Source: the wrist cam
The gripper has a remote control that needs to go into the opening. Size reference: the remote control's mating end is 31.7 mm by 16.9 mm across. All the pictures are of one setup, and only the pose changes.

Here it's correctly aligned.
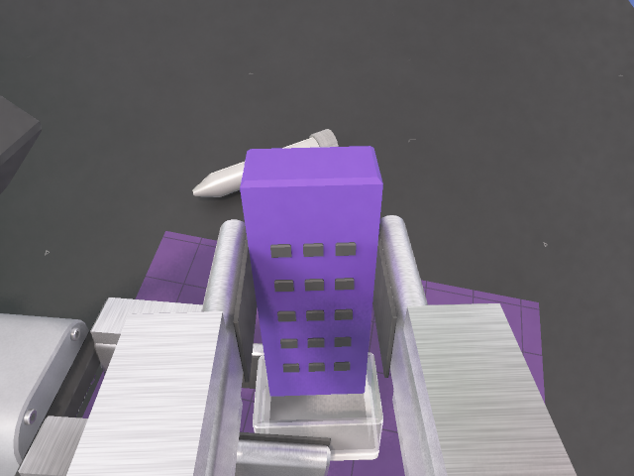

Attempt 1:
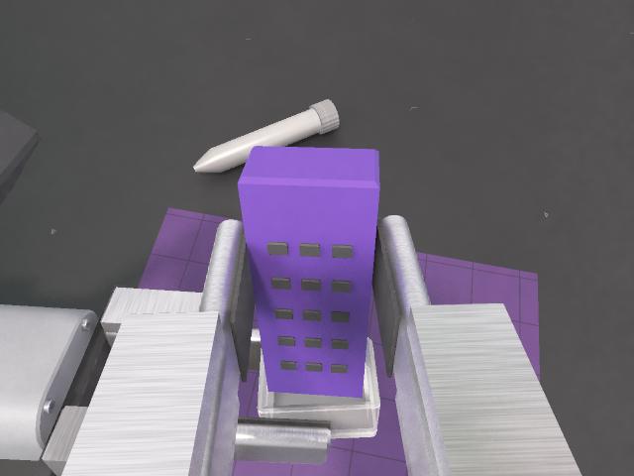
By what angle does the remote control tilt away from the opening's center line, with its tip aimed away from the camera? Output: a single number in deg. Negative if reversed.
-6

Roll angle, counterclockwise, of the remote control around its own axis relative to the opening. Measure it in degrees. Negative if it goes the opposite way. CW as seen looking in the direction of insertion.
-6

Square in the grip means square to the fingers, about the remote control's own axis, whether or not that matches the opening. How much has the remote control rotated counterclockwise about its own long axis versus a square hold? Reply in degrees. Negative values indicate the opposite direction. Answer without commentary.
-6

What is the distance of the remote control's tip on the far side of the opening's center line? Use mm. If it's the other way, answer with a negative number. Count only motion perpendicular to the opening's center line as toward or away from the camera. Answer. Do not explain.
-7

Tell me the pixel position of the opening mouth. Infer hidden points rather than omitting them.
(317, 372)

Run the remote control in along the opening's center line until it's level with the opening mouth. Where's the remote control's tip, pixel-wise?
(318, 390)

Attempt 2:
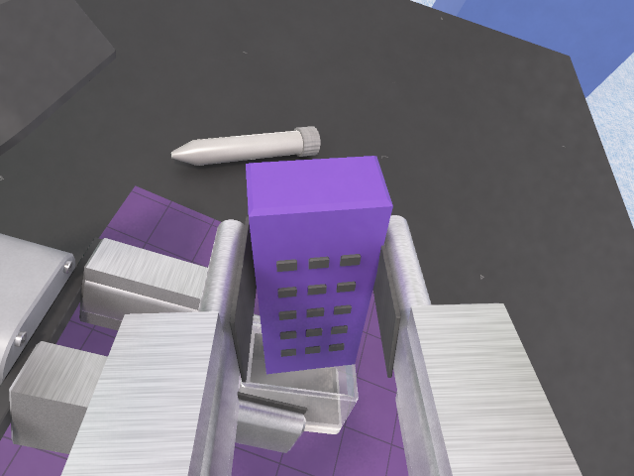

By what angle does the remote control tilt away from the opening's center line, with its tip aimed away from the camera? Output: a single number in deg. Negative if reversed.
+15

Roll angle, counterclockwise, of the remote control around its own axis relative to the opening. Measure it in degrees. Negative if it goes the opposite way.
+8

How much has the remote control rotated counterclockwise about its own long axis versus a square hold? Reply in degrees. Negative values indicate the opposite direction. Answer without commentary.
+6

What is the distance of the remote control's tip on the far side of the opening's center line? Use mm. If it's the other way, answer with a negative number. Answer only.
-2

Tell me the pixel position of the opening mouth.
(301, 360)

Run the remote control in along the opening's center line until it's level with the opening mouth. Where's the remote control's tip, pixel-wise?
(301, 365)

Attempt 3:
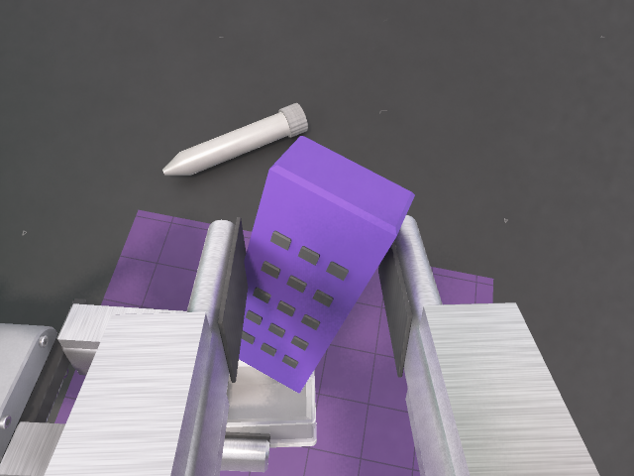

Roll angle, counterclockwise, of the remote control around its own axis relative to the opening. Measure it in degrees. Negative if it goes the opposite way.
-25

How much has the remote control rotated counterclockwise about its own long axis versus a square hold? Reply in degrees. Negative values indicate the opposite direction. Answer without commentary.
-25

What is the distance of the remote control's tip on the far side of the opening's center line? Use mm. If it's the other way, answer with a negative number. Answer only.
-2

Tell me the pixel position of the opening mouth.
(260, 388)

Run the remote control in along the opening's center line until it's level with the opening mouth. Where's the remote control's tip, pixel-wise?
(276, 389)

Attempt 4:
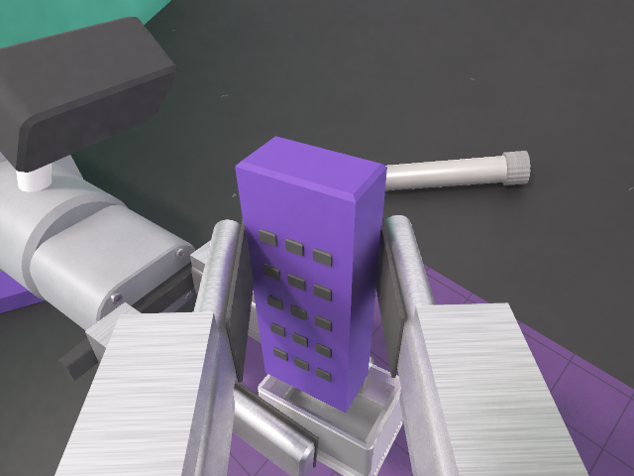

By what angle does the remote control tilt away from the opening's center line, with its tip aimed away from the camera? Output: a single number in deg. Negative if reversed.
+2

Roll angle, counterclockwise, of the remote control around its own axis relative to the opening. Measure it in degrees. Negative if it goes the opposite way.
+2

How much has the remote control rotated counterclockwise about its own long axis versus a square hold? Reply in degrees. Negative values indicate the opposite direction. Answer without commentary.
-31

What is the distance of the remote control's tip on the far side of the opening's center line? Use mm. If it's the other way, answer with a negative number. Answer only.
+3

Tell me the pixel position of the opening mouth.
(332, 384)

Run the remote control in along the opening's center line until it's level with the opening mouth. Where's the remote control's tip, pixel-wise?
(316, 376)

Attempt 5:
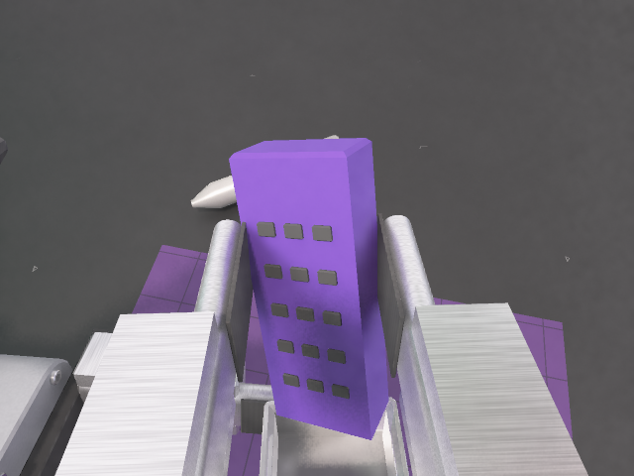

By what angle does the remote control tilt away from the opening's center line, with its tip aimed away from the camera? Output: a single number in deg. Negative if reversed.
-17

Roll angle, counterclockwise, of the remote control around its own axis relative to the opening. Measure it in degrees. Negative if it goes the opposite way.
-26

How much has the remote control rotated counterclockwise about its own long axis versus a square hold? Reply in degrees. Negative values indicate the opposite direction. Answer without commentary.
-26

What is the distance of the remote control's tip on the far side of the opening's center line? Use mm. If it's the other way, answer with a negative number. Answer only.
+7

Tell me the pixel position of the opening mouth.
(332, 440)

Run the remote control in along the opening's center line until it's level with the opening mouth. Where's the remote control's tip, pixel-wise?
(333, 419)

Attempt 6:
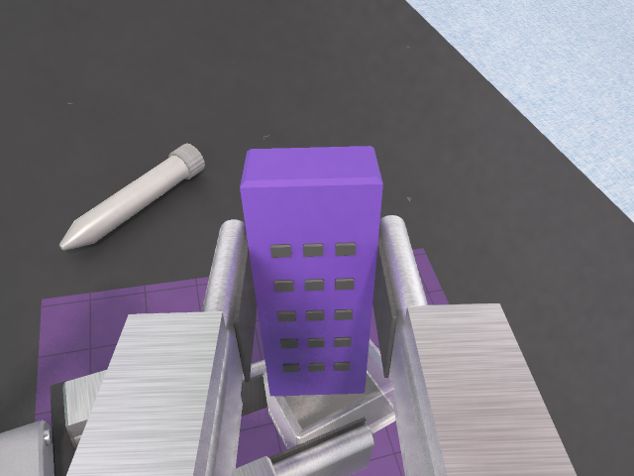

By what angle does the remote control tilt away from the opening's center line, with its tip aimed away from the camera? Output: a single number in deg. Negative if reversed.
0

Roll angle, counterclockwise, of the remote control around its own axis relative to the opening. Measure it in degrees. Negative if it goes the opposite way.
-28

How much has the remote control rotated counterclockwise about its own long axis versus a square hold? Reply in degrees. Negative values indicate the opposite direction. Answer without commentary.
0

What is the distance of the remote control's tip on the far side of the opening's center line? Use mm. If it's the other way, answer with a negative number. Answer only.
-4

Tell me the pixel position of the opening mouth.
(332, 377)

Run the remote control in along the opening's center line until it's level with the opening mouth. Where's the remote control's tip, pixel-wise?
(317, 388)

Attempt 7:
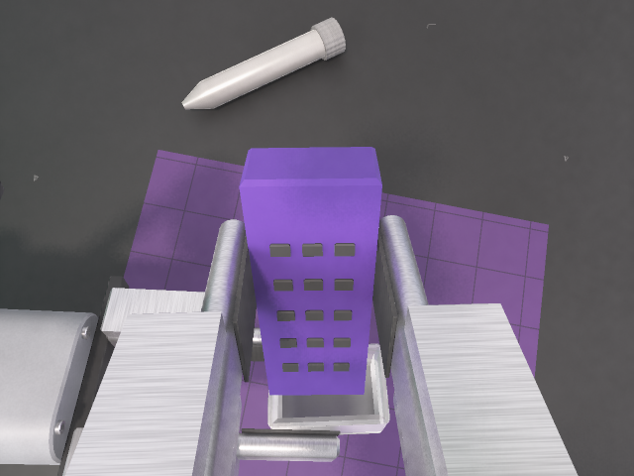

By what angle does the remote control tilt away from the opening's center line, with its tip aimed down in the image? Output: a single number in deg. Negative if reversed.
+21

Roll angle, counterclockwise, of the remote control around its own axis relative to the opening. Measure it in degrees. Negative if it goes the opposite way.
-2

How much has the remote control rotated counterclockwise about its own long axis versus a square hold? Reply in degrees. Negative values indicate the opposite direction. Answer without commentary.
-2

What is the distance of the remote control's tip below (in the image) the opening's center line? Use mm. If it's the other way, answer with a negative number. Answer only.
0

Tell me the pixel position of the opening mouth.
(327, 383)

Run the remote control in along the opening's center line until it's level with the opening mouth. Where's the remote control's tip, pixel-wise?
(317, 384)
